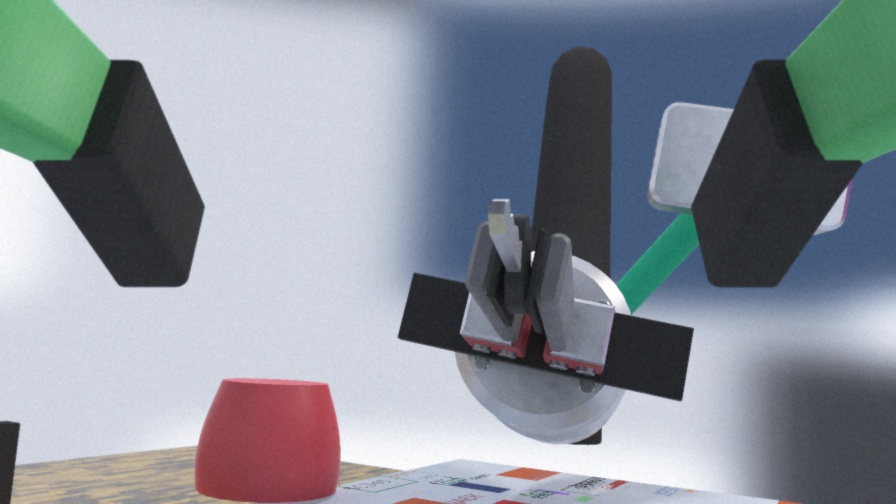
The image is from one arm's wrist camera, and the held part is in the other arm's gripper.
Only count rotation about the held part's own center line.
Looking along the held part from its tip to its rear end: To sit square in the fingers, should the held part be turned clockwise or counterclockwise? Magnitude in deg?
9° clockwise

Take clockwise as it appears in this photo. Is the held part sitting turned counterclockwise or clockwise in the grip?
counterclockwise

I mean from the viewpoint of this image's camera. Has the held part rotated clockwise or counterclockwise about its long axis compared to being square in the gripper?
counterclockwise

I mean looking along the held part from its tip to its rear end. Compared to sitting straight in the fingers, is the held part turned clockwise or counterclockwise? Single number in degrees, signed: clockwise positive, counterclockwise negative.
-9
